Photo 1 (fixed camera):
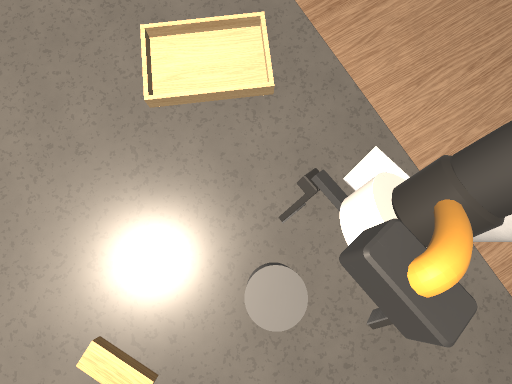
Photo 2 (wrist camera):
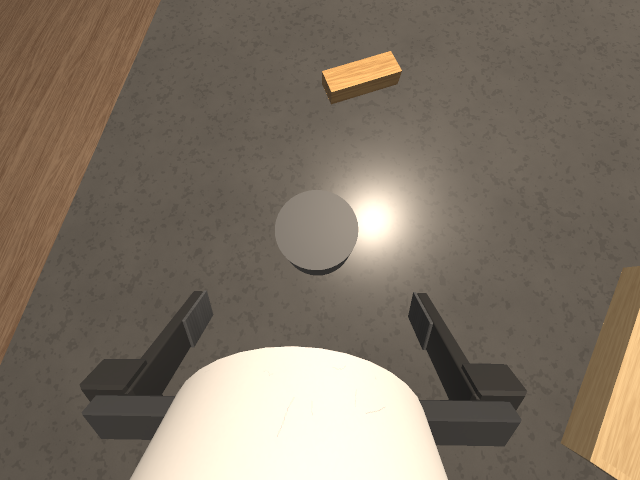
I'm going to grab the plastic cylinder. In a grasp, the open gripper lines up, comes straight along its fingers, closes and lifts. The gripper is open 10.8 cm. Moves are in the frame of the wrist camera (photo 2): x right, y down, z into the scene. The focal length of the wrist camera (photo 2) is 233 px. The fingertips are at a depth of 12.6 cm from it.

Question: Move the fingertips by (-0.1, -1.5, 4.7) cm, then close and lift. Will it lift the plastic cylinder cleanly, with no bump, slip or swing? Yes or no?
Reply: No

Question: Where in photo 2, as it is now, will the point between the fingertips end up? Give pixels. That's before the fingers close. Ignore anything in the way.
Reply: (311, 265)

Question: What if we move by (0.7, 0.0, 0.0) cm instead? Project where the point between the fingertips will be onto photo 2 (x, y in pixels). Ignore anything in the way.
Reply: (322, 303)

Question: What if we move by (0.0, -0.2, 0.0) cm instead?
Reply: (309, 299)
